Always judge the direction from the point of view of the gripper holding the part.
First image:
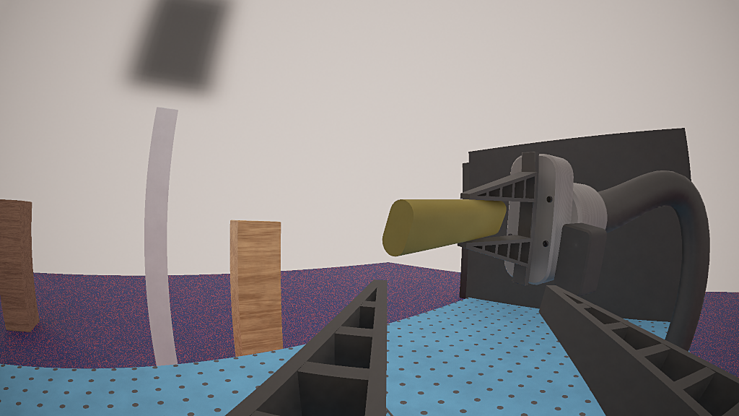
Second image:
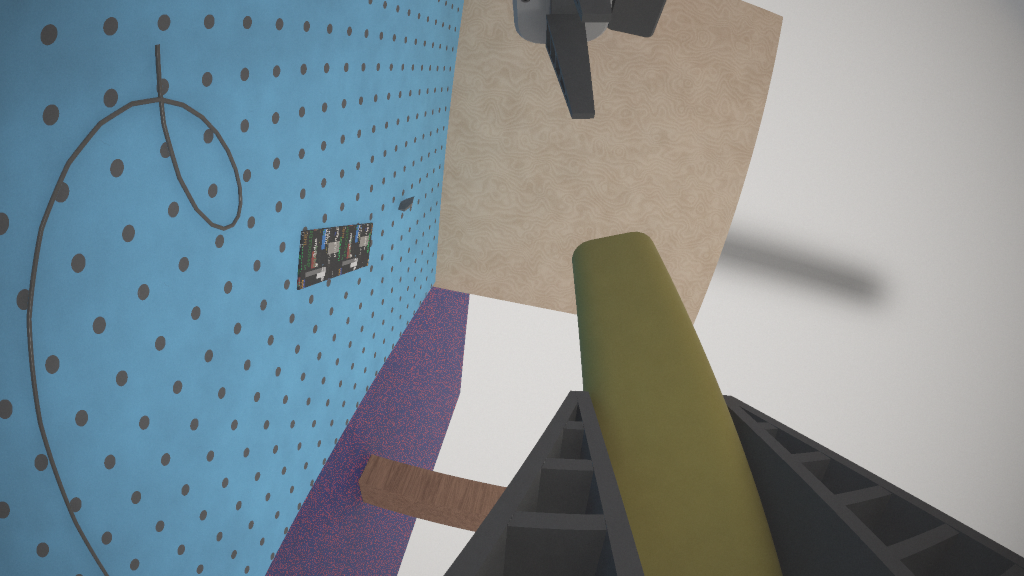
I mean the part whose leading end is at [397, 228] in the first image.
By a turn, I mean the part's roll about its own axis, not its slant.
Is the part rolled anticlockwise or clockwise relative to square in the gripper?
Anticlockwise
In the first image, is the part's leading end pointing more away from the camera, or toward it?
Toward
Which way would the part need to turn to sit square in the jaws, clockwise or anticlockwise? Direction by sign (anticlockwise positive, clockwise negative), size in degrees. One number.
-18
